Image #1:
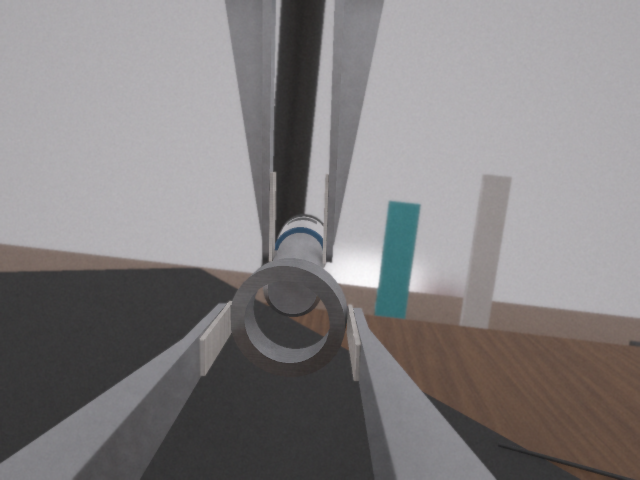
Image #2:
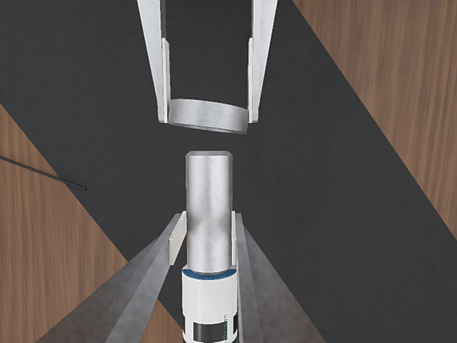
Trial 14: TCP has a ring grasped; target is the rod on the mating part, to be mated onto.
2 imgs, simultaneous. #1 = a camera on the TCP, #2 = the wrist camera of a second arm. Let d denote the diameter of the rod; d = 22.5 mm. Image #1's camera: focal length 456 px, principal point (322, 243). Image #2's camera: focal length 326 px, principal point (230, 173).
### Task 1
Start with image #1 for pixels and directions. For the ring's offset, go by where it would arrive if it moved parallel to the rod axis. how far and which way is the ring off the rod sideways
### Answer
1.7 mm right
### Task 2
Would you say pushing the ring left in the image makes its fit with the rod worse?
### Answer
No
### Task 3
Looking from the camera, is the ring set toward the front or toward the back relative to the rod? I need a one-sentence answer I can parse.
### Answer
It is set toward the back.
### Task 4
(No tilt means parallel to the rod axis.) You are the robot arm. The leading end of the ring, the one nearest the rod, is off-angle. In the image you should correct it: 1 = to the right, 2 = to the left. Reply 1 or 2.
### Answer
2
